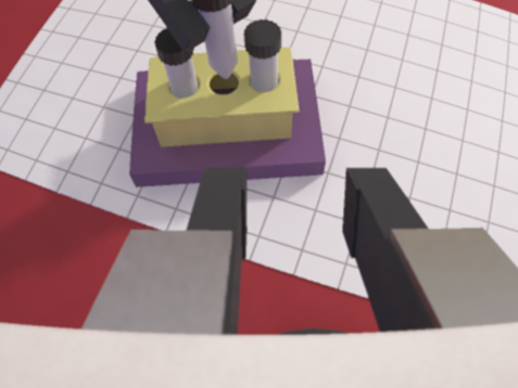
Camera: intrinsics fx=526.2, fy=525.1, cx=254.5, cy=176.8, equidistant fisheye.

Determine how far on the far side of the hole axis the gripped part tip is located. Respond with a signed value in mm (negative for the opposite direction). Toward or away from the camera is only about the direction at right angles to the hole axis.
-3.5
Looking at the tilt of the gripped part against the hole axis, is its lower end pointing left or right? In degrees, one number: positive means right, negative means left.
1
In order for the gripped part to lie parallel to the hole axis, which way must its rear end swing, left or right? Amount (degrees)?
1° right
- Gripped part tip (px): (226, 76)
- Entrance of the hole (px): (223, 82)
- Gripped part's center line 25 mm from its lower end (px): (221, 49)
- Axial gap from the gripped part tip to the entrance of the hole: 10.4 mm
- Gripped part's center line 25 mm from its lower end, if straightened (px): (222, 49)
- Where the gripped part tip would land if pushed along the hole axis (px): (227, 86)
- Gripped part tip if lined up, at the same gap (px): (222, 71)
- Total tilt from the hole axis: 2°
